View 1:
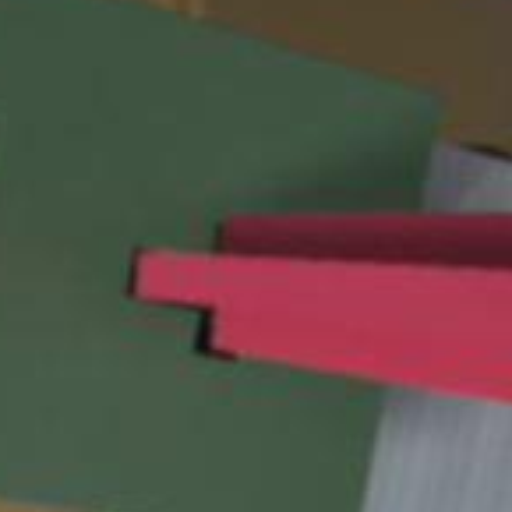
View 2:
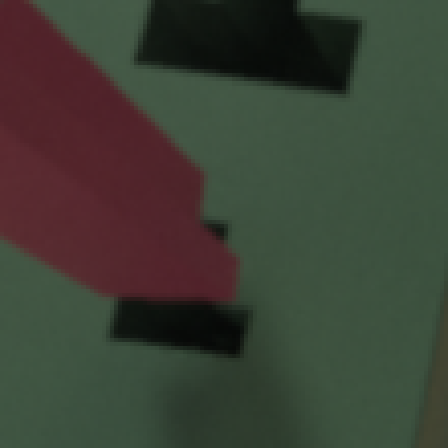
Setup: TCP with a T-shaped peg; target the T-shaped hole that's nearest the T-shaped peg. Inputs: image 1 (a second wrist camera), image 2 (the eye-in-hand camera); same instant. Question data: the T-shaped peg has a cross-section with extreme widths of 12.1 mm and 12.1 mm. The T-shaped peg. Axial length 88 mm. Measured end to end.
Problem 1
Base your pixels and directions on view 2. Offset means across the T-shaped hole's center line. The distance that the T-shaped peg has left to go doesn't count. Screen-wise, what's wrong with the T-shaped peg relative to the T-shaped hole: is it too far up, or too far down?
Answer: It's too far up on the screen.
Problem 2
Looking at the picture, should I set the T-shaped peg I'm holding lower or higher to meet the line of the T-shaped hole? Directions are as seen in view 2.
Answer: lower
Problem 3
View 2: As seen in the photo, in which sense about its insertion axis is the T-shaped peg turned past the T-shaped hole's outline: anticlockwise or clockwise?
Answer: anticlockwise
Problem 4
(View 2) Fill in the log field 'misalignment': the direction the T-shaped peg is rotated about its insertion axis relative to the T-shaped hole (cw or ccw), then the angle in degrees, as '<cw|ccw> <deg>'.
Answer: ccw 7
